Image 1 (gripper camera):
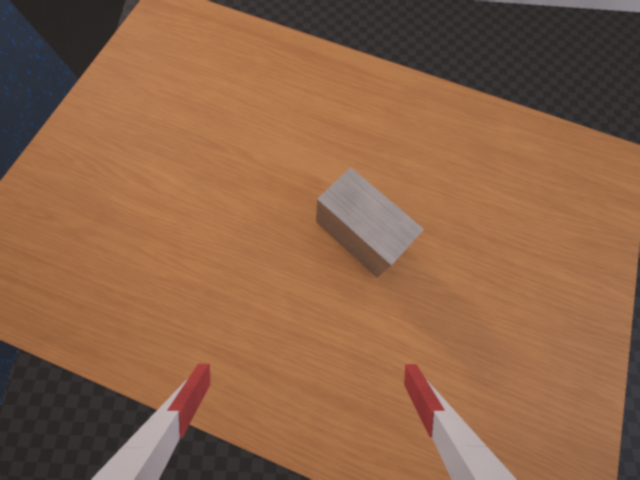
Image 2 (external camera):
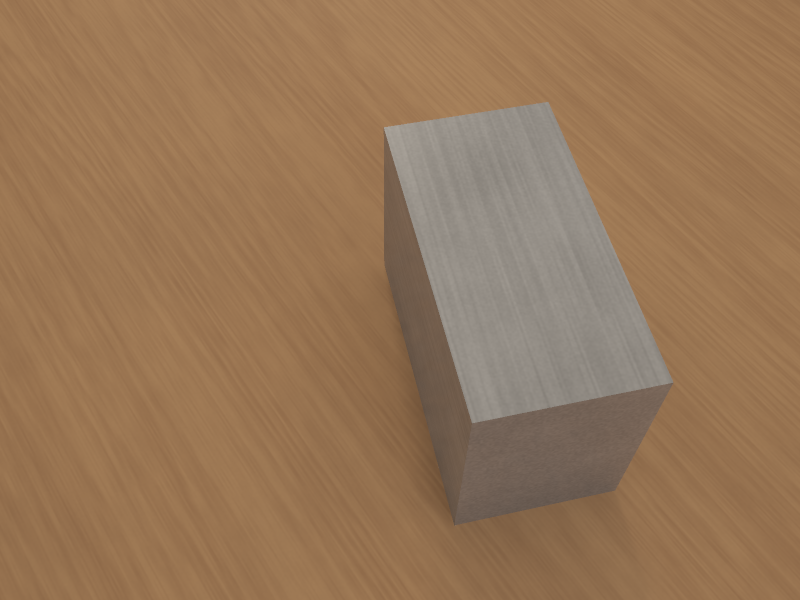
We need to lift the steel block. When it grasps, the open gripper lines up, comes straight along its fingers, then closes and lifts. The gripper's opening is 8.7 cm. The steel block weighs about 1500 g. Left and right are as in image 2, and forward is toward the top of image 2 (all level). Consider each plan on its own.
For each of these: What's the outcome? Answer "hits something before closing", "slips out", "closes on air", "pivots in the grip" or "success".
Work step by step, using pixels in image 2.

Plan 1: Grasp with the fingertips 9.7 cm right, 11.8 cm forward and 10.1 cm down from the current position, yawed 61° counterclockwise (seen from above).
Open fingertips: (310, 160) and (601, 55)
Their height above the table: 5.0 cm
Way in: clear.
The fingers overlap it by 0.9 cm from their tips.
They meet a corner or a slope.
That's too steep for friction to hold.
Answer: slips out

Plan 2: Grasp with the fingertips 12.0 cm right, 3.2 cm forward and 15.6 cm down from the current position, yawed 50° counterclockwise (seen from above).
Open fingertips: (390, 543) and (705, 457)
Their height above the table: -0.5 cm
Way in: a finger hits the table at (379, 570).
Answer: hits something before closing
